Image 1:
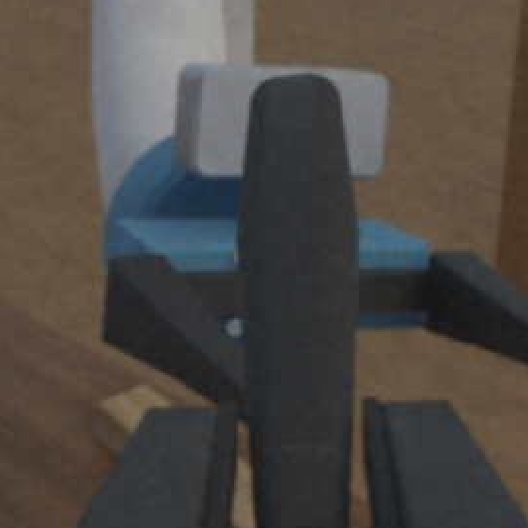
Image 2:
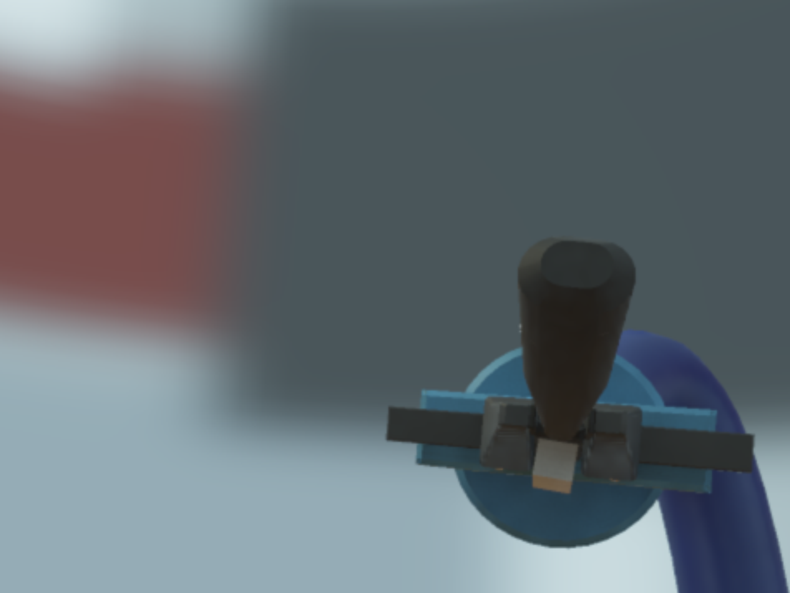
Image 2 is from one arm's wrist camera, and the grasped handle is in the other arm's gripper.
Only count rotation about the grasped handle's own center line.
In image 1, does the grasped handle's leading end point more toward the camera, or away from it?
Away
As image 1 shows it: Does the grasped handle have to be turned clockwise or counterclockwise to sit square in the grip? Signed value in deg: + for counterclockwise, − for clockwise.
-5
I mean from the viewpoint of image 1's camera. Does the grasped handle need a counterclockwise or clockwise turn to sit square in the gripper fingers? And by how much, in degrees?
Clockwise, 5 deg
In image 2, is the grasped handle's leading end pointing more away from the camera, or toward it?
Toward
